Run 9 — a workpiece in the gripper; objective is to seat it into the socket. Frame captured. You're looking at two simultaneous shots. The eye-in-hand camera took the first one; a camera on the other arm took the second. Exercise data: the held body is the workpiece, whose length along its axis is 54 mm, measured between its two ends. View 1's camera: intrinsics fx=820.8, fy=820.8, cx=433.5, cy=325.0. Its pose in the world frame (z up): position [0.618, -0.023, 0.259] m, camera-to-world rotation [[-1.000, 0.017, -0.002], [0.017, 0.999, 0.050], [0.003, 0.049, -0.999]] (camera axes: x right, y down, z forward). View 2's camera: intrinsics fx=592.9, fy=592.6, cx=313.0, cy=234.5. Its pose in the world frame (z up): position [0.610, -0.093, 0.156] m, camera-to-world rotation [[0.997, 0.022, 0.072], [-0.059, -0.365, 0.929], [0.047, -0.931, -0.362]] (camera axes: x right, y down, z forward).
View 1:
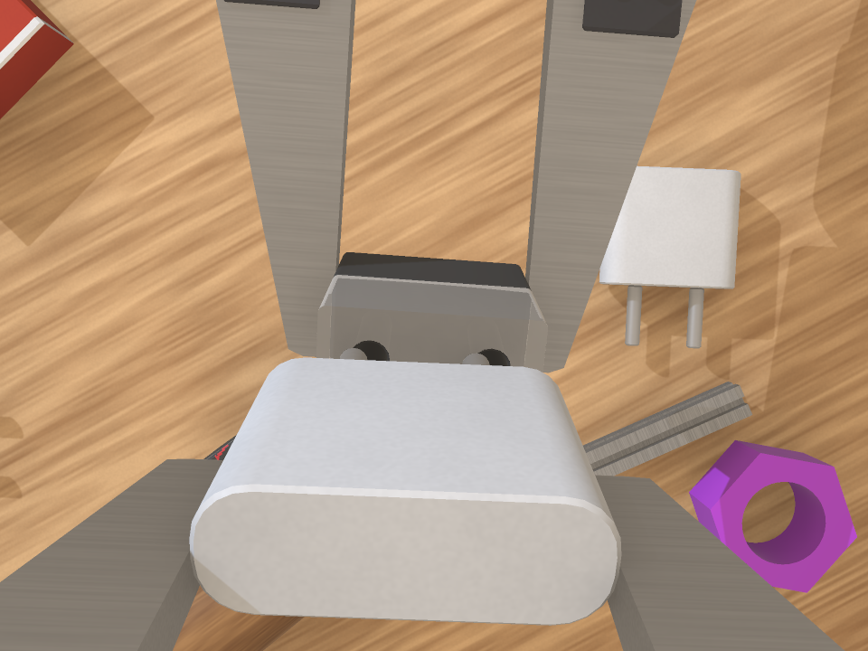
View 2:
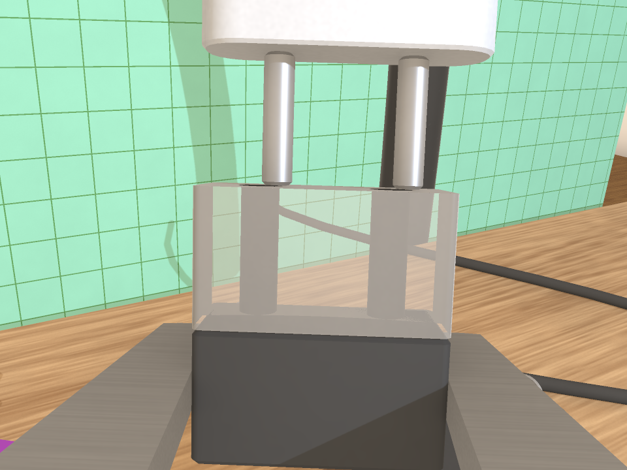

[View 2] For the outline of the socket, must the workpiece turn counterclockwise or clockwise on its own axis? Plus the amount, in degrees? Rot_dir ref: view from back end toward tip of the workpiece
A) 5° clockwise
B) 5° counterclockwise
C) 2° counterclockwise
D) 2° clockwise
D

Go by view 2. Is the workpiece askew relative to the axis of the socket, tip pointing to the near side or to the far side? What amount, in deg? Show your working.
Tip at [342, 187]
20 mm back along its center line: [347, 45]
If it were straight, that would be at [347, 45]
The difference has a component of 0.0 px to the near side
At about 1.44 px/mm, that's 0.0 / 1.44 = 0.0 mm
Its back end leans asin(0.0 / 20) = 0° that way
Answer: 0°
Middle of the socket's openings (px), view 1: [430, 363]
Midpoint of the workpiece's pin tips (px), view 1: [414, 362]
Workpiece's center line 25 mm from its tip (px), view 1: [411, 430]
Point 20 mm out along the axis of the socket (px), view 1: [430, 415]
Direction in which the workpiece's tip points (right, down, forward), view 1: [-0.01, -0.30, 0.95]
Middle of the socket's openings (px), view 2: [325, 187]
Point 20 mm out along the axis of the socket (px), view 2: [330, 45]
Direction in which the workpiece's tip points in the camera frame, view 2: [-0.03, 0.99, 0.12]
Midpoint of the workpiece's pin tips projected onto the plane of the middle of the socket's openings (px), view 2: [342, 188]
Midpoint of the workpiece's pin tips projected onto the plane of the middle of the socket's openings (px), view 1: [414, 362]
